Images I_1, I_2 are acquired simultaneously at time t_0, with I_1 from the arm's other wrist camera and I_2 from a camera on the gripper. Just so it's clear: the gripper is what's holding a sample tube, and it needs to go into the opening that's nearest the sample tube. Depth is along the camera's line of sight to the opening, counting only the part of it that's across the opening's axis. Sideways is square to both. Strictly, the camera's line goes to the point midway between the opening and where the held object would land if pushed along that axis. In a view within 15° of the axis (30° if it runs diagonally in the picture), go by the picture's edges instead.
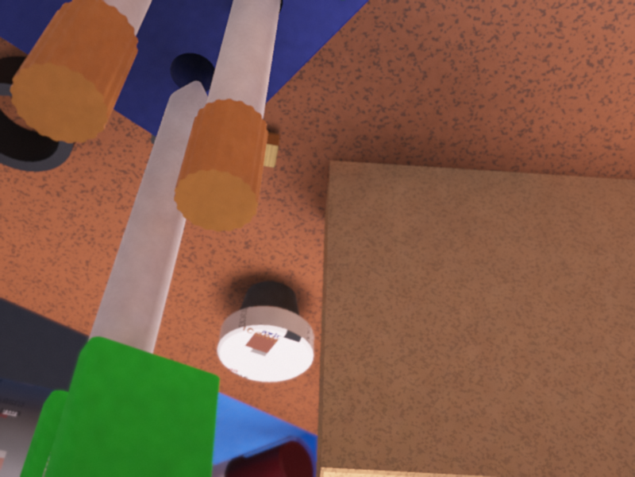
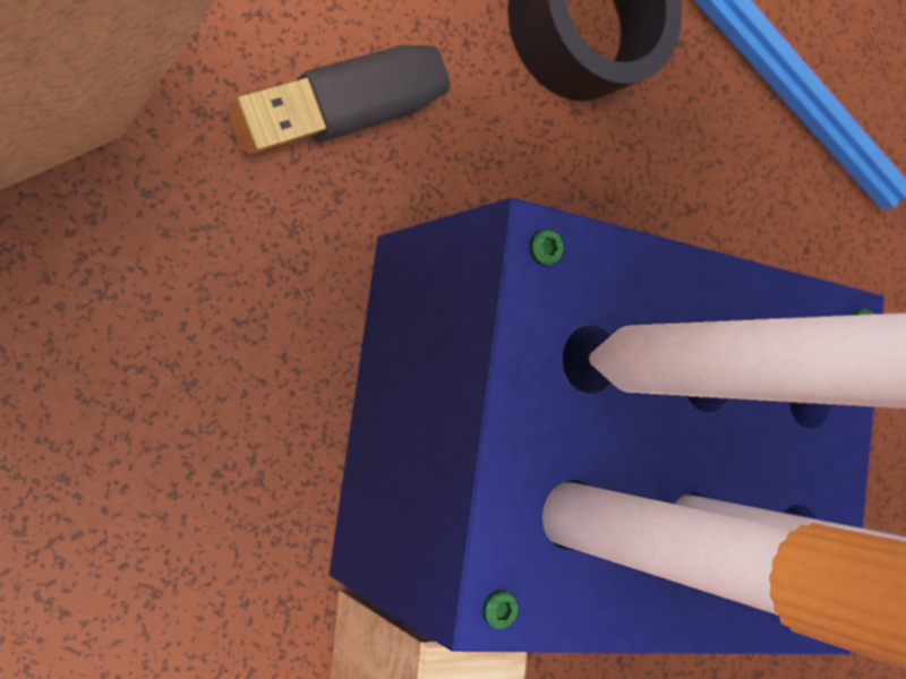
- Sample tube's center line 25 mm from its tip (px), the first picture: (172, 167)
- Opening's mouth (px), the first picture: (193, 73)
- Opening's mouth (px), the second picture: (590, 359)
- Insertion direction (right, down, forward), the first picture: [0.03, -0.71, 0.70]
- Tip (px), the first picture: (196, 85)
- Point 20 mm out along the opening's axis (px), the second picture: (694, 359)

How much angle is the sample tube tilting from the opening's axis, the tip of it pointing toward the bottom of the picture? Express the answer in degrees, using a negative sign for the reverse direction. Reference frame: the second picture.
0
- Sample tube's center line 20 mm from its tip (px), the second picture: (703, 359)
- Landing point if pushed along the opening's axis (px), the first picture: (199, 77)
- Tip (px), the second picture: (596, 358)

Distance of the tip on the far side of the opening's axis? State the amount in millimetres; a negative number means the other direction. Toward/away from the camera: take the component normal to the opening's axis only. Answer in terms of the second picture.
-1
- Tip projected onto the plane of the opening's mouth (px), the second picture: (582, 358)
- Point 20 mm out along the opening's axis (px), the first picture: (174, 135)
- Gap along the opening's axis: 3 mm
